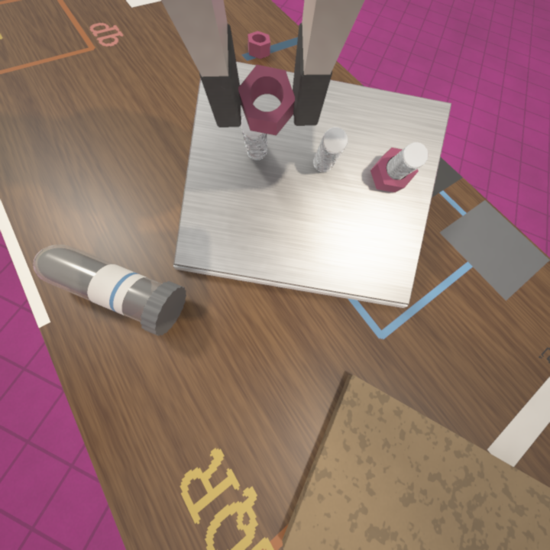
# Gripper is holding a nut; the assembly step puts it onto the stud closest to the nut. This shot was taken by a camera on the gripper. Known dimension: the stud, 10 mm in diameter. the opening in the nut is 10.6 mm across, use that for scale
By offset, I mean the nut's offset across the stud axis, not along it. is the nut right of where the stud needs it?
yes
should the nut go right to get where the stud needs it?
no
